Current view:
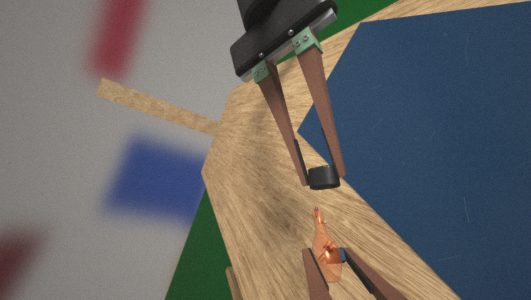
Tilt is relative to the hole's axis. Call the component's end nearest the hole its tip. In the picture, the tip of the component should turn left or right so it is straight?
right
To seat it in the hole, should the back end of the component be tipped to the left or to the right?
left
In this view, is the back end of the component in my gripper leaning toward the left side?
No
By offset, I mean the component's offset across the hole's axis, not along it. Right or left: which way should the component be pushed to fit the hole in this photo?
It should be pushed to the right.
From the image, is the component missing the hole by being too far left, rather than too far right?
Yes
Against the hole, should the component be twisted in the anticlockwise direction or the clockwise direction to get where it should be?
anticlockwise
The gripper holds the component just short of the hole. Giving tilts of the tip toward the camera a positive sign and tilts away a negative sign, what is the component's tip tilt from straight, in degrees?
-16°
